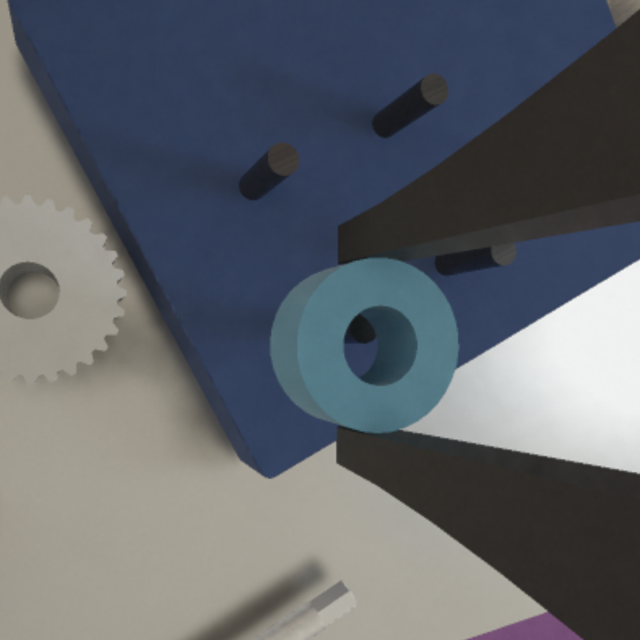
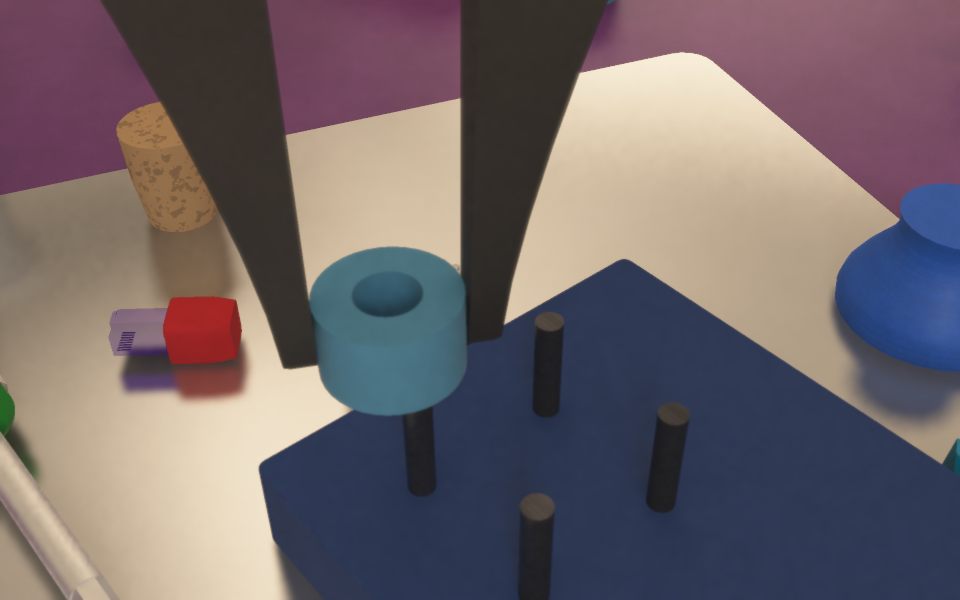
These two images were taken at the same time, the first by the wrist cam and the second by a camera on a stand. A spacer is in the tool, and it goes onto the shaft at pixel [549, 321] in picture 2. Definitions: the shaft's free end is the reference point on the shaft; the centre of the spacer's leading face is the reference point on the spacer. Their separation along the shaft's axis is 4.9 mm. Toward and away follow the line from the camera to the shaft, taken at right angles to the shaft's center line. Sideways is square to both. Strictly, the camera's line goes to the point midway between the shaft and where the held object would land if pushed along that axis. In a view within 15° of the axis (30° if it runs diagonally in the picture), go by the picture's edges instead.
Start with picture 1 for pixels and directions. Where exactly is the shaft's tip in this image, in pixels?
(283, 159)
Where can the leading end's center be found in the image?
(344, 345)
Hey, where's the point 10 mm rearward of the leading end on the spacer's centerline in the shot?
(364, 345)
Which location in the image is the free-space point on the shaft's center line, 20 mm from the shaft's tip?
(315, 130)
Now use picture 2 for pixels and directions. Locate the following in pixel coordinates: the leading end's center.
(393, 363)
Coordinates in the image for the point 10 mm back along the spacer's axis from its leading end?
(390, 325)
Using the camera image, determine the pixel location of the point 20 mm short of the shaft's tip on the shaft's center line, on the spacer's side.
(552, 246)
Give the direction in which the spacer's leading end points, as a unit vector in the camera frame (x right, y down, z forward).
[0.01, 0.76, 0.64]
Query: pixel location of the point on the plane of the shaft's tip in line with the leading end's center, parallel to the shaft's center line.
(394, 380)
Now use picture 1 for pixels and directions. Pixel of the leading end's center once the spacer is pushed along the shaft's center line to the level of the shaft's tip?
(336, 345)
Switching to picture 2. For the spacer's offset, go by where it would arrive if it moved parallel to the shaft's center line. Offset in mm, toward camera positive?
17.3 mm
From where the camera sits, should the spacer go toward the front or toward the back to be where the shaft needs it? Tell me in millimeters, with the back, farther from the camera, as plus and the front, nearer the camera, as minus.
+17.3 mm
